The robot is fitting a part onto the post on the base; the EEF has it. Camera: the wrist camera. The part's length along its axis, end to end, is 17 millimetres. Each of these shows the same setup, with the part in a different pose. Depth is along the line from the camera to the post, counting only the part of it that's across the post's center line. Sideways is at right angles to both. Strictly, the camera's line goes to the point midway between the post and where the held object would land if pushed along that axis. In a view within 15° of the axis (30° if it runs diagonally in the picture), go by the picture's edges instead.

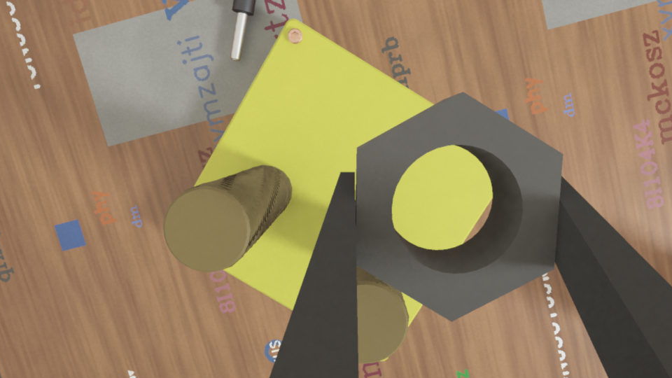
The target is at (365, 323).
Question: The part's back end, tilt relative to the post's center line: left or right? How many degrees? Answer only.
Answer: 0 degrees

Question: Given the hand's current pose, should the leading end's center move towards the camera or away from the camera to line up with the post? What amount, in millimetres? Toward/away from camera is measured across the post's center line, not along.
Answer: away, 23.1 mm

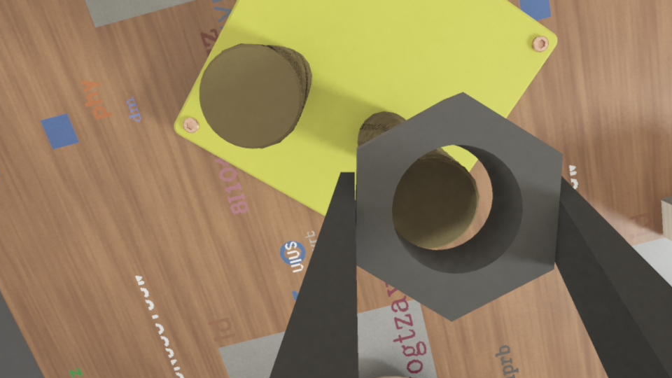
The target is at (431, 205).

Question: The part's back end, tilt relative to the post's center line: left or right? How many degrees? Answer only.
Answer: left, 3 degrees

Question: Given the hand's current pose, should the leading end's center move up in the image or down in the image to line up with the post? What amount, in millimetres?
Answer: down, 2.6 mm

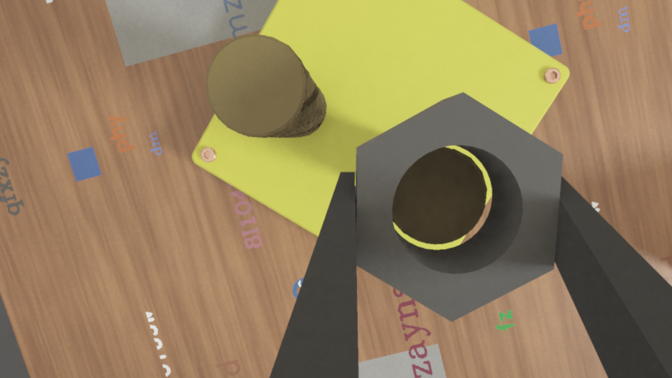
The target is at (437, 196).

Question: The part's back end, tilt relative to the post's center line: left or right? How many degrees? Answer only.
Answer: 0 degrees

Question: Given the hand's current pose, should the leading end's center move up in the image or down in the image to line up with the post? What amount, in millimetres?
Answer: 0.0 mm

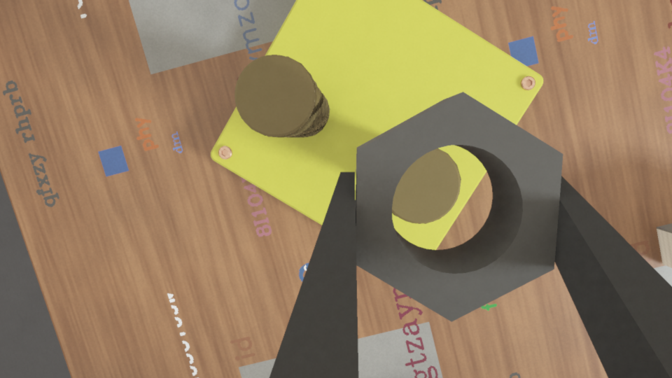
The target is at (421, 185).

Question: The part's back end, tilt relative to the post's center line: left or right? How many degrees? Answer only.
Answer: 0 degrees

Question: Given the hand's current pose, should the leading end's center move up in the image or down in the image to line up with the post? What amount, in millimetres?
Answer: 0.0 mm

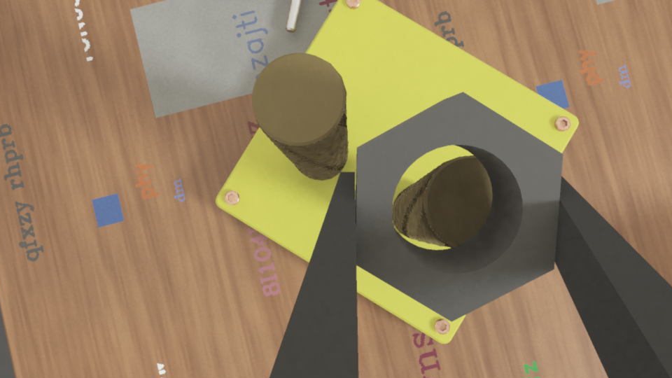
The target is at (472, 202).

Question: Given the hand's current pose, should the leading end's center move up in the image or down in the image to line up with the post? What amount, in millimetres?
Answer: down, 0.9 mm

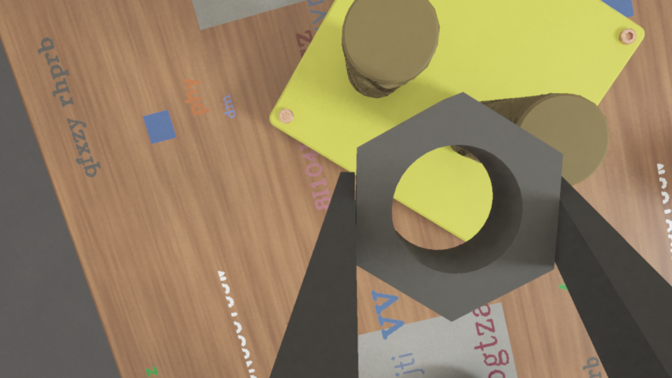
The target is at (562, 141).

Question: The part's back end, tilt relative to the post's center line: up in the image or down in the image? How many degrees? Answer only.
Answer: up, 2 degrees

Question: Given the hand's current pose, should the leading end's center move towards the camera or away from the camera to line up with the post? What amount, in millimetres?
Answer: away, 20.9 mm

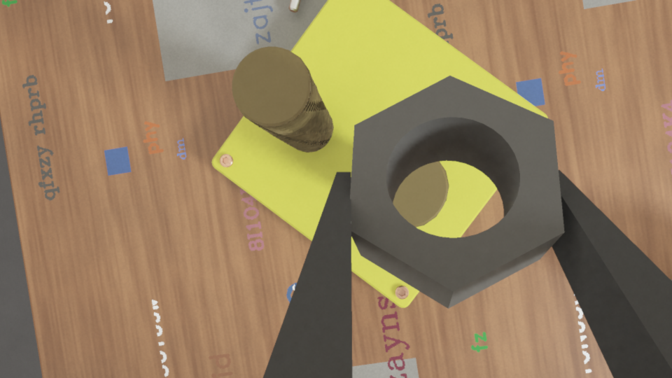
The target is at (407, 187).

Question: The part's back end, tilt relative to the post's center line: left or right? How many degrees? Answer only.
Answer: left, 6 degrees

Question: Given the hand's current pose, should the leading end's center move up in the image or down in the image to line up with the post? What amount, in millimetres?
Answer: up, 4.6 mm

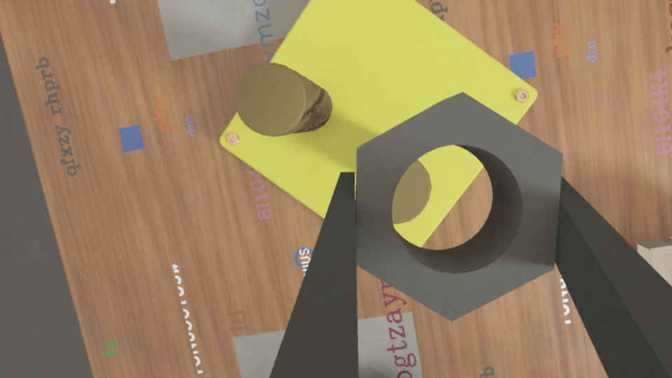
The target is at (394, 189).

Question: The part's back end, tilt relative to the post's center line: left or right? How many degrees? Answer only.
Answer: right, 3 degrees

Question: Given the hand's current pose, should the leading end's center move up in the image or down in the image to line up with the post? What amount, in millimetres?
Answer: down, 3.6 mm
